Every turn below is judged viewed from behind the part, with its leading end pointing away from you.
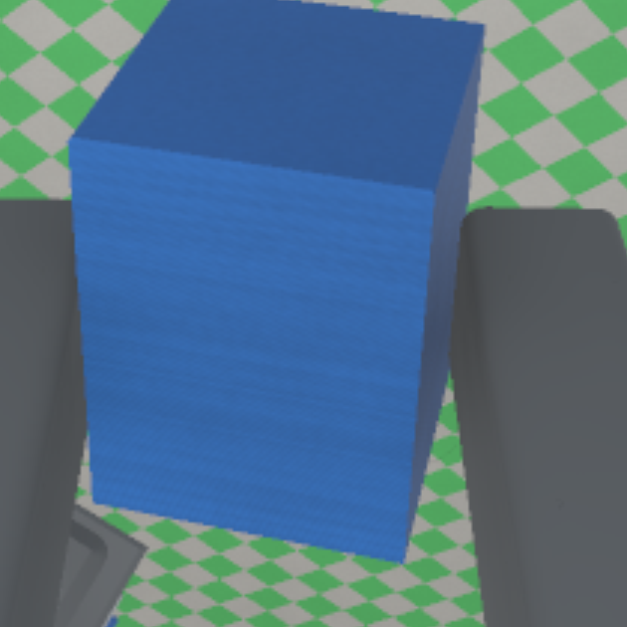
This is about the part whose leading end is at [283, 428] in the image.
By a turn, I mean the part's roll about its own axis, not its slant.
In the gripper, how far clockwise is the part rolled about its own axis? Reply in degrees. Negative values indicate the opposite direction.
14
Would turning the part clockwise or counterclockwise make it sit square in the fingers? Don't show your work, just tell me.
Counterclockwise
